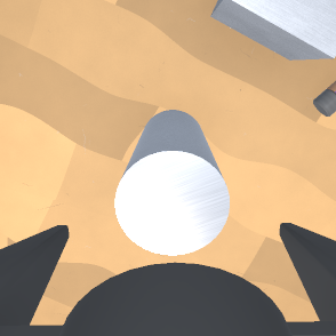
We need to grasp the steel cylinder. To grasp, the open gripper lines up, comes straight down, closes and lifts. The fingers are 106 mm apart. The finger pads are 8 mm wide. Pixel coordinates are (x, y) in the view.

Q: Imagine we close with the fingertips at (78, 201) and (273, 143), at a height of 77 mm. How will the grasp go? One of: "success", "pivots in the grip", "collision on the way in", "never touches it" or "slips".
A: success
